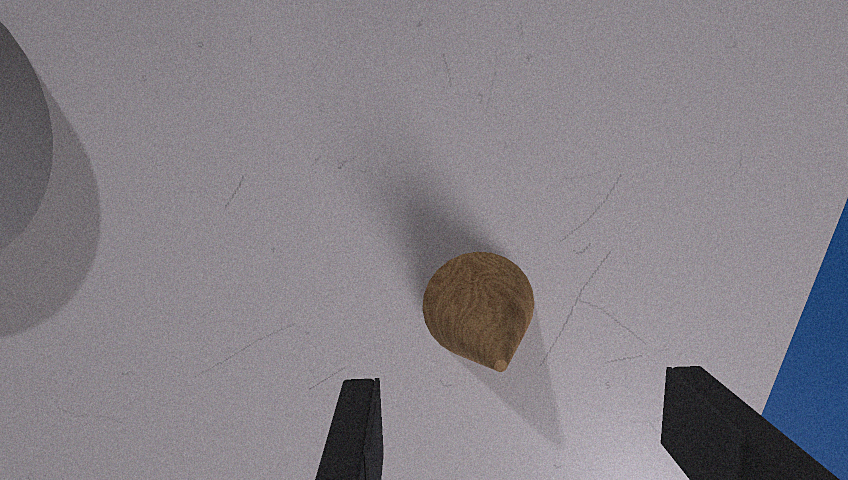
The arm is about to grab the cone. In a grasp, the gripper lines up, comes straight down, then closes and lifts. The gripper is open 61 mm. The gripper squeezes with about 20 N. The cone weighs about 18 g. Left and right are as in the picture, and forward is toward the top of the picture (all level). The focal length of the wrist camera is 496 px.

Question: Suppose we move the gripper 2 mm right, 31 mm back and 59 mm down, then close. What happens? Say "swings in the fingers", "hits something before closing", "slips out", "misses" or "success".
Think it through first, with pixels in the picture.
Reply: Open fingertips: (399, 402) and (574, 395)
Their height above the table: 31 mm
Way in: clear.
Between the pads: nothing. They close 3 mm to the side of it.
Answer: misses
